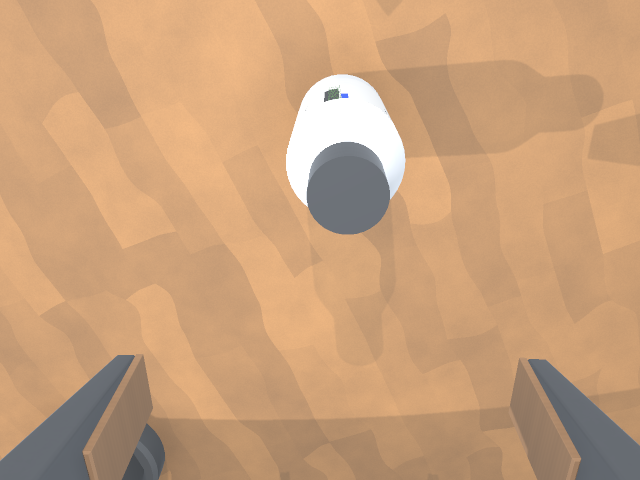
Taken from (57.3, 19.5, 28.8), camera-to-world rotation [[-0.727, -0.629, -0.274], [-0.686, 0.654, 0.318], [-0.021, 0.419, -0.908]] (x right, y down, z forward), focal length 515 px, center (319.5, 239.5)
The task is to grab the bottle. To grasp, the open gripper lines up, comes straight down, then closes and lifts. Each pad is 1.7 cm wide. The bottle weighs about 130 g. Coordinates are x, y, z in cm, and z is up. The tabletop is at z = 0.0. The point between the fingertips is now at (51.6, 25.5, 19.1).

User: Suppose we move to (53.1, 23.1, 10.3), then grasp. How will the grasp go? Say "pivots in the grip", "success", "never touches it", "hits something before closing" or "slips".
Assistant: success

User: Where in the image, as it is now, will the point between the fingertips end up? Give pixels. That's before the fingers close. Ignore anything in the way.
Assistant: (348, 164)

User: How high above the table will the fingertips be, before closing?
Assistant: 10.3 cm

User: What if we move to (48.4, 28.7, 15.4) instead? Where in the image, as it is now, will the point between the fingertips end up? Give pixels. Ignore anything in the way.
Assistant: (335, 415)

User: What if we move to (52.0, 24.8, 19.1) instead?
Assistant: (341, 355)
